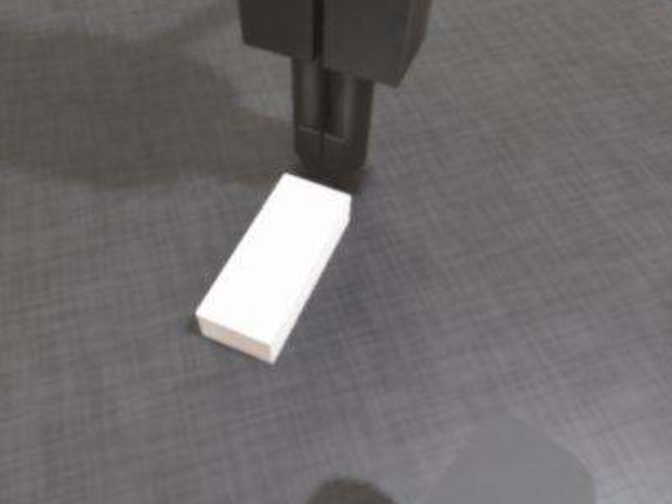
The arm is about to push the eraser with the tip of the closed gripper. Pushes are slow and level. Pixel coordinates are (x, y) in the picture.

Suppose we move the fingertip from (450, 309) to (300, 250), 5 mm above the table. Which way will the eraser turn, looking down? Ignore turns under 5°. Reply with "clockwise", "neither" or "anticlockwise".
anticlockwise
